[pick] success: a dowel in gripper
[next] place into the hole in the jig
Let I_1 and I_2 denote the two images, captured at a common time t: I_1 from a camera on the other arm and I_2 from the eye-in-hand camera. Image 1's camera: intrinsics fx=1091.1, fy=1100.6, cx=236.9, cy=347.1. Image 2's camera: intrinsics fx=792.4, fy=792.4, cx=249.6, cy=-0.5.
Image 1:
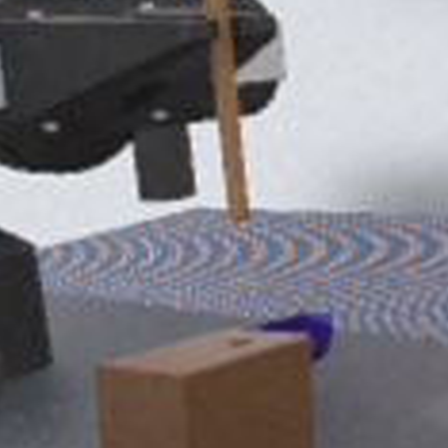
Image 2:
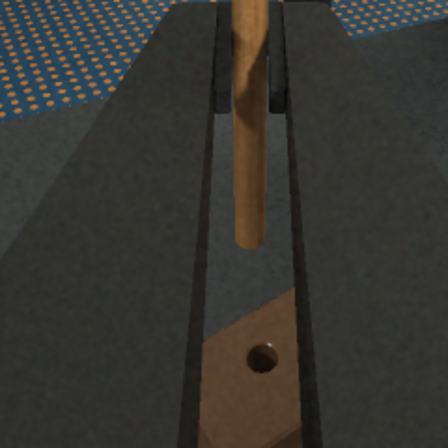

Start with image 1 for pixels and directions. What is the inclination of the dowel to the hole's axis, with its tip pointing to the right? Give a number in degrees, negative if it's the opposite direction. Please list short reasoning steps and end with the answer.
Tip at (239, 219)
30 mm back along its center line: (224, 81)
If it were straight, that would be at (234, 80)
The difference has a component of 9.7 px to the left
At about 4.6 px/mm, that's 9.7 / 4.6 = 2.1 mm
Its rear end leans asin(2.1 / 30) = 4° that way, so its tip points to the right
Answer: +4
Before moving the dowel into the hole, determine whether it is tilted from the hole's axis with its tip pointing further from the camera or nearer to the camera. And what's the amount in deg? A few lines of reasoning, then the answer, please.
If it were straight, the dowel would be seen about 86° from end-on
It's seen about 84° from end-on
Its rear end leans 86 - 84 = 2° nearer to the camera, so its tip points further from the camera
Answer: further, 2°
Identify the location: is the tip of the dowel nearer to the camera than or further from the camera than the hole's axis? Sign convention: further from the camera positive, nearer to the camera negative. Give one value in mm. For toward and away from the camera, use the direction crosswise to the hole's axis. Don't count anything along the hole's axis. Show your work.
Image 1: tip at (239, 219), hole at (240, 342)
Image 2: tip at (250, 239), hole at (262, 357)
Let g be the gap along the axis, d the offset away from image 1's camera, and s the offset to the right in image 1
s ≈ 0.9 mm
In image 1 it looks 27.1 mm out along the axis: 0.98 g + 0.18 d = 27.1
In image 2 it looks 18.0 mm out along the axis: 0.58 g - 0.73 d + 0.37 s = 18.0
Solving: g = 28.0 mm, d = -1.9 mm
Answer: -1.9
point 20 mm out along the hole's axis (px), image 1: (236, 254)
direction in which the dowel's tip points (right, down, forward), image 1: [0.11, 0.97, 0.21]
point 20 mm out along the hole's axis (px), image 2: (254, 282)
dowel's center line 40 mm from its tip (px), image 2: (250, 38)
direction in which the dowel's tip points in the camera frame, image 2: [0.00, 0.86, 0.51]
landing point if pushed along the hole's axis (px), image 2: (261, 346)
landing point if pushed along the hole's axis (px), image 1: (244, 344)
